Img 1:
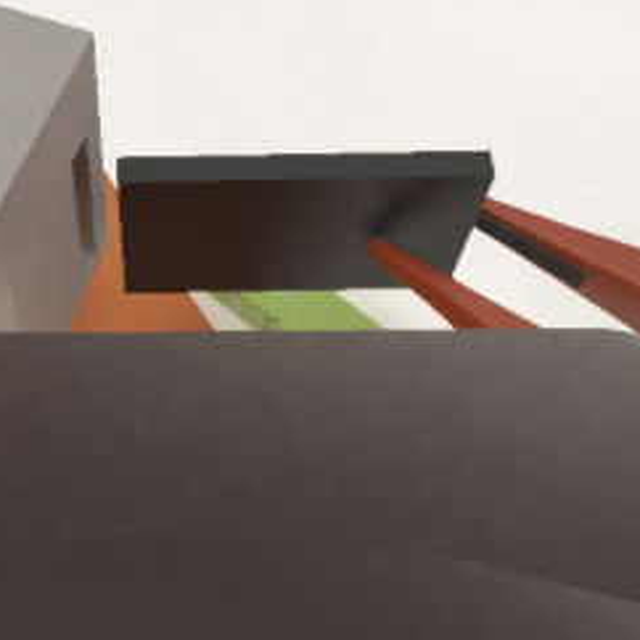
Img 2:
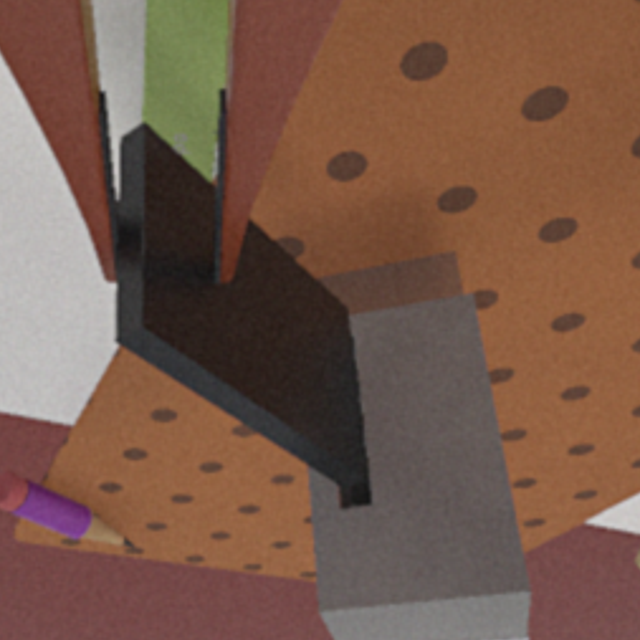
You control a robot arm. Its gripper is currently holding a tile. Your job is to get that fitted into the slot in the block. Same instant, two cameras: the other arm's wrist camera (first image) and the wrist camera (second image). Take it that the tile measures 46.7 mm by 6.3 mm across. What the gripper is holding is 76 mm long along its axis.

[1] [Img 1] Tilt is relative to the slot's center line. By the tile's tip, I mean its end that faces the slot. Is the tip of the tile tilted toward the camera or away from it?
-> toward

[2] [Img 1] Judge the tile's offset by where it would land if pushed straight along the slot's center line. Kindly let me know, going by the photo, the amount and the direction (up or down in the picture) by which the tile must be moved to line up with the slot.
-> Up, 1.4 mm

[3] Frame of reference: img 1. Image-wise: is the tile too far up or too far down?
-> Too far down

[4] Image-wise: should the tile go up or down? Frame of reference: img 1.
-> Up

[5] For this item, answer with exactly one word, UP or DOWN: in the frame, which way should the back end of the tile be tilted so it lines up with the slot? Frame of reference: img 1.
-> DOWN

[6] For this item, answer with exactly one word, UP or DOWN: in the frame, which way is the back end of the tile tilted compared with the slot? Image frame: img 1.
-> UP

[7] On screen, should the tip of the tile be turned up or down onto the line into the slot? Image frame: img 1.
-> up
